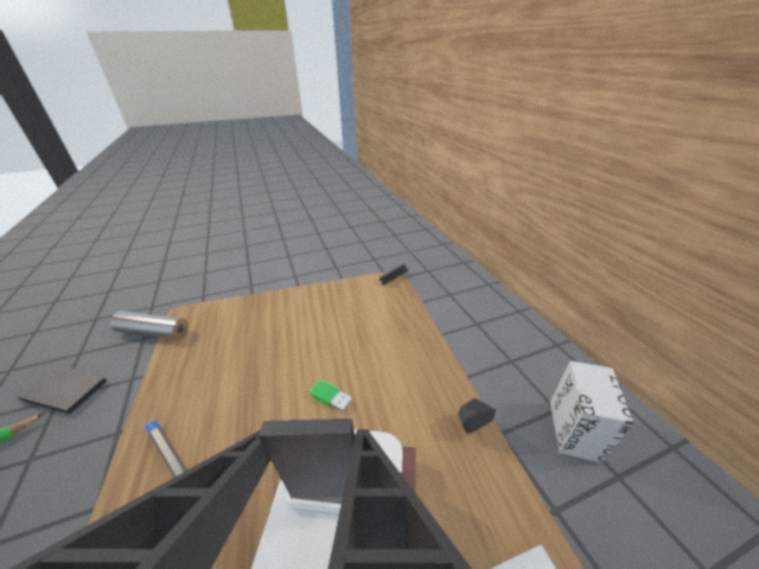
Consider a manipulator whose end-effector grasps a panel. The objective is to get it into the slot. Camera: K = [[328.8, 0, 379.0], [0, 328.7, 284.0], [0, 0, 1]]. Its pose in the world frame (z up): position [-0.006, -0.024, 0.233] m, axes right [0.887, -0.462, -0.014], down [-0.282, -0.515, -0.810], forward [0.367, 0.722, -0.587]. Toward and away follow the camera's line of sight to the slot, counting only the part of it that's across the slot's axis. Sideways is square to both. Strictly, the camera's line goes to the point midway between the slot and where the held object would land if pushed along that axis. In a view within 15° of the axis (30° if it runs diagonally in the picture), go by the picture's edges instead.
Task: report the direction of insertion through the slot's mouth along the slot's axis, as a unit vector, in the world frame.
[0.00, 0.00, -1.00]
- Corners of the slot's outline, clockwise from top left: (293, 483), (359, 490), (357, 506), (289, 498)

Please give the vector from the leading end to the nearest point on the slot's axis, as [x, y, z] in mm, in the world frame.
[-1.4, 5.7, 0.0]
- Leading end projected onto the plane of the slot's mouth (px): (331, 504)
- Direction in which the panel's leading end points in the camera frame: [0.06, 0.80, 0.59]
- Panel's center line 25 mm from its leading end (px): (318, 464)

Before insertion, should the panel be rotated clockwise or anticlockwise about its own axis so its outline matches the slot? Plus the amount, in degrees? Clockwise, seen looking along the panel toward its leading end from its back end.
6 degrees clockwise

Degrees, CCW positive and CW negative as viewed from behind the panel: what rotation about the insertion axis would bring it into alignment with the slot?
-6°

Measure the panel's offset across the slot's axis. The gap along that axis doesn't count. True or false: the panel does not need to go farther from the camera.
False

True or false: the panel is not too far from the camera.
True
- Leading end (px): (328, 490)
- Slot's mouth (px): (324, 494)
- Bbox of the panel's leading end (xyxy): [290, 482, 364, 498]

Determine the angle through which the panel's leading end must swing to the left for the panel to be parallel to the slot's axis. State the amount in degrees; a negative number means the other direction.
3

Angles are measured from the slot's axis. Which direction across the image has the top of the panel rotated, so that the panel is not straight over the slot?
Left

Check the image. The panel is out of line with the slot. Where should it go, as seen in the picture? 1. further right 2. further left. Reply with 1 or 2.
2
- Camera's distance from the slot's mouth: 19.5 cm
